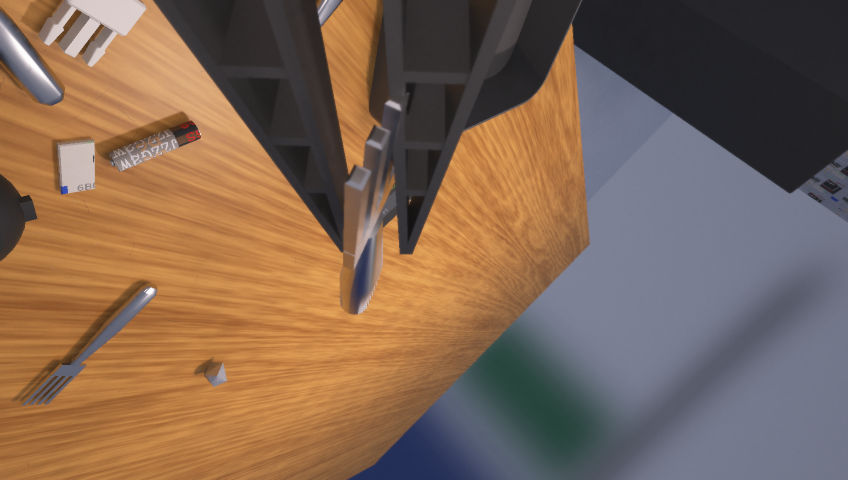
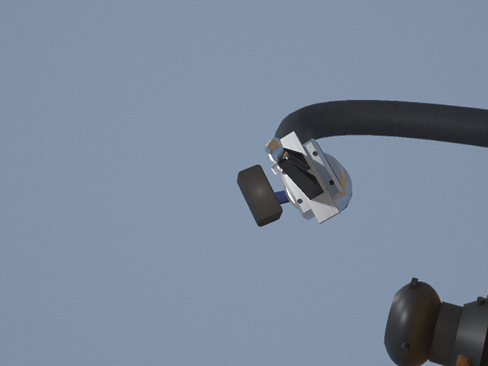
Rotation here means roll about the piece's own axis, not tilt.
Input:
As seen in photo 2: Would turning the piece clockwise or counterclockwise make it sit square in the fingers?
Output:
clockwise
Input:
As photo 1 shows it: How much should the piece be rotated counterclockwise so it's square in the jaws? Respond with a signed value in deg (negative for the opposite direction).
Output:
21
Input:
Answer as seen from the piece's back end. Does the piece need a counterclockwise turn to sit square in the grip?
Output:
yes
